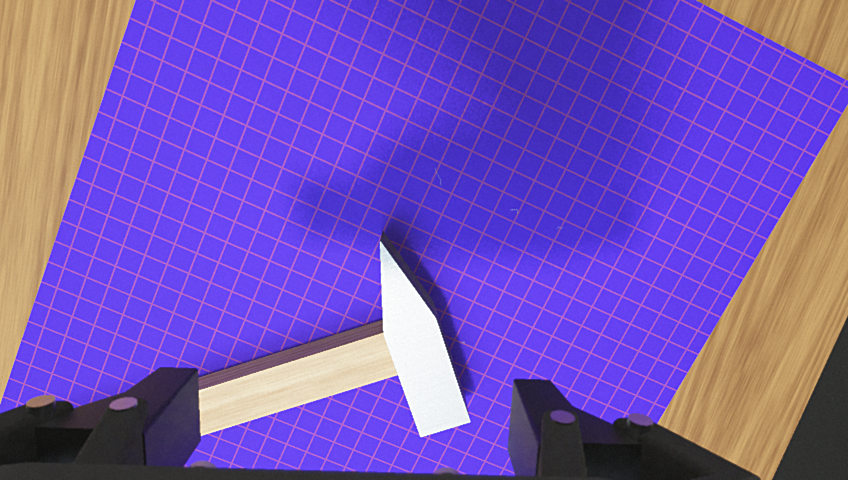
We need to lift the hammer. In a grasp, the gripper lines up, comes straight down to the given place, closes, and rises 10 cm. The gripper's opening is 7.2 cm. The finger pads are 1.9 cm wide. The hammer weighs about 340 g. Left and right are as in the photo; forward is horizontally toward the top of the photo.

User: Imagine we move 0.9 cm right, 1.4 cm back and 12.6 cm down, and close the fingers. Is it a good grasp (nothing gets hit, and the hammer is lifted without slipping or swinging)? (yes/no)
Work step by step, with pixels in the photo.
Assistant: Open fingertips: (324, 296) and (480, 301)
Their height above the table: 0.4 cm
Way in: clear.
The fingers overlap it by 1.9 cm from their tips.
Width at the pads: 2.5 cm
Once gripped, the pads press on it about 10° from head-on.
Weight: about 340 g
Center of mass: (395, 353), 2.4 cm horizontally from the middle of where it's gripped
The pads can hold that.
Answer: yes

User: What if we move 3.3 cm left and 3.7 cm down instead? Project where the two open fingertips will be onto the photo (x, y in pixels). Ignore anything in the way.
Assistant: (133, 343) and (377, 351)
